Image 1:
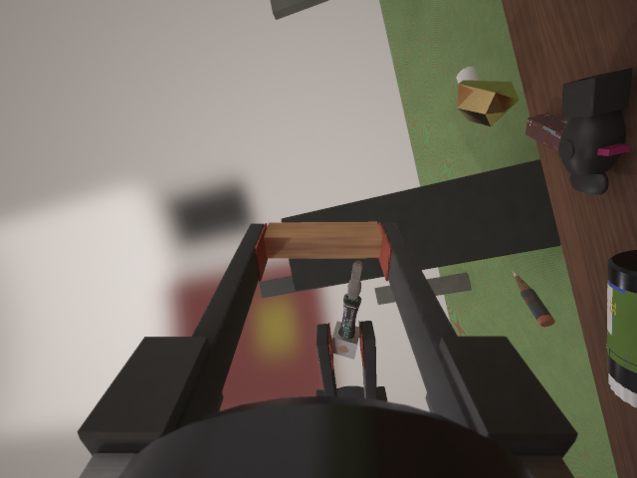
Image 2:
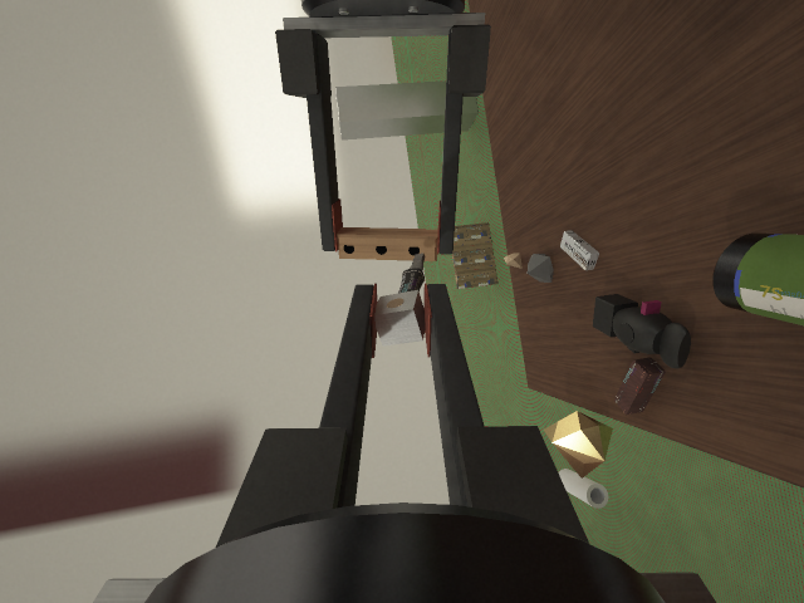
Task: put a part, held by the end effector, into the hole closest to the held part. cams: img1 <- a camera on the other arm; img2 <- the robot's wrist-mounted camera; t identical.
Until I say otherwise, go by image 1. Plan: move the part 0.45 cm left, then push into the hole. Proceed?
No. Tilt the part's rear end 4° right, pivoting on its tip. Twist it 16° clockwise, as seen from its rear end. Then make that move, and push it straight in.
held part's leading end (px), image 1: (358, 262)
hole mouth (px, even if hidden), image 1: (352, 250)
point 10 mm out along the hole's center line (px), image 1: (351, 263)
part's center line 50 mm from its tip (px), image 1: (349, 317)
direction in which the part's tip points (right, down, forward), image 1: [0.06, -0.85, -0.53]
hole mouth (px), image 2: (414, 250)
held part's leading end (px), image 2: (420, 255)
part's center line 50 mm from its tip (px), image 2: (408, 292)
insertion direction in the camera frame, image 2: [0.09, -0.51, 0.86]
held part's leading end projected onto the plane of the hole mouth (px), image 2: (420, 250)
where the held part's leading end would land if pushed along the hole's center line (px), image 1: (359, 251)
